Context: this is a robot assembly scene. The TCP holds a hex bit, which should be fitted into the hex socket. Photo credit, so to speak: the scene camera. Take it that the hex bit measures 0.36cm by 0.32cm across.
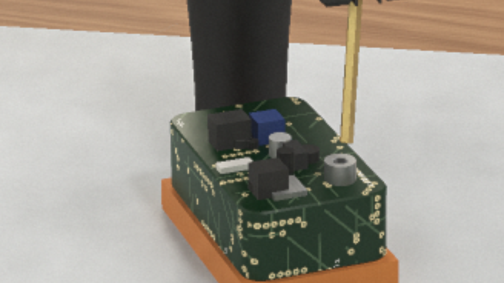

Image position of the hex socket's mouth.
x=340, y=160
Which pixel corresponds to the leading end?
x=346, y=142
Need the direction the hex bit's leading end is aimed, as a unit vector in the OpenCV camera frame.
[-0.06, 1.00, 0.01]
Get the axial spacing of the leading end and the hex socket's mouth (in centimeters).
0.7
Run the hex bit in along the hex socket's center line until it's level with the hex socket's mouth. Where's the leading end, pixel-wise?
x=346, y=167
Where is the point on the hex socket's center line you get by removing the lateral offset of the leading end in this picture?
x=340, y=136
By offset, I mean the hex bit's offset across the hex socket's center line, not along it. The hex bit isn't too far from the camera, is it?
No, it isn't.
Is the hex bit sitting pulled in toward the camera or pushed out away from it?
Pulled in toward the camera, 4 mm.
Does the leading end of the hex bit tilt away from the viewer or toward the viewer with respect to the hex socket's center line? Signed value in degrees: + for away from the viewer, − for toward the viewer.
-18
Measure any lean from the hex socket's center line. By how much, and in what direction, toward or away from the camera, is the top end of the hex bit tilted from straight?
18° away from the camera
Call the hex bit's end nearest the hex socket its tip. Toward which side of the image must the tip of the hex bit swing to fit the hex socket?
Right
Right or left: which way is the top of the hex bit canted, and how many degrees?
Right, 4 degrees
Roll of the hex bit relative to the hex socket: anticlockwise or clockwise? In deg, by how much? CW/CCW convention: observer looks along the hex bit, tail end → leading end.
Unclear from this view: probably between 23° clockwise and 27° anticlockwise. A closer look or another angle would help.
